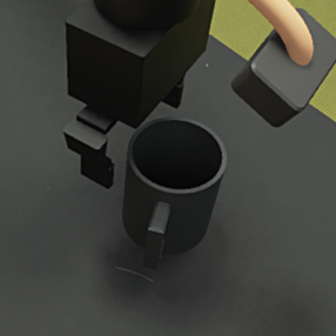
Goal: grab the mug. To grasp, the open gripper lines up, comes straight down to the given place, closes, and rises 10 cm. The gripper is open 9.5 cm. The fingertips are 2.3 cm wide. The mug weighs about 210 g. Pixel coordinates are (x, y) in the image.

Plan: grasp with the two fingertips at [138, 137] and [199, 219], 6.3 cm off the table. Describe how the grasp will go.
It's held firmly, and lifts cleanly.
